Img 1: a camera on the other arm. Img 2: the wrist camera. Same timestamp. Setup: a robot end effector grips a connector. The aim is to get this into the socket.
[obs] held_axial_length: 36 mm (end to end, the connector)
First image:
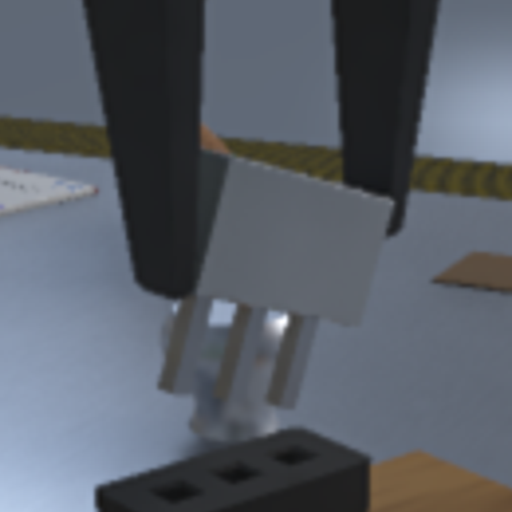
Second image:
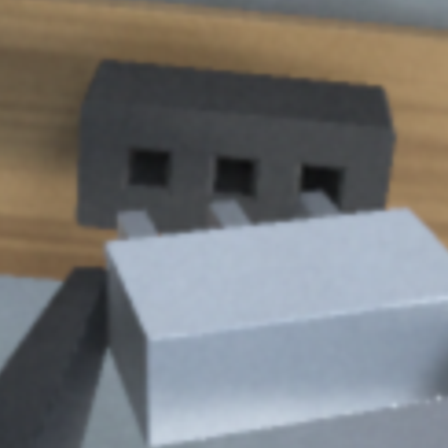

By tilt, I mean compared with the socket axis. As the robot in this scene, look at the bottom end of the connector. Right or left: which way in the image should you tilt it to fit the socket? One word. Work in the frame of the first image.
right
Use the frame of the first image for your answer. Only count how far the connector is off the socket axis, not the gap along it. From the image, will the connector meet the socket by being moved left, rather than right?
No
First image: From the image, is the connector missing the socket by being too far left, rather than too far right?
Yes
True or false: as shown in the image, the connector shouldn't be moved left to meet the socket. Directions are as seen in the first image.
True
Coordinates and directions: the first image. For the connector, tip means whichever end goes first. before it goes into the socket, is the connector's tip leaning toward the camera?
yes
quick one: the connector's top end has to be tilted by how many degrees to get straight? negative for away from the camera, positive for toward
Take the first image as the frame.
+13°
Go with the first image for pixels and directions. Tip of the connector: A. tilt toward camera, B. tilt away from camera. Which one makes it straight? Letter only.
B
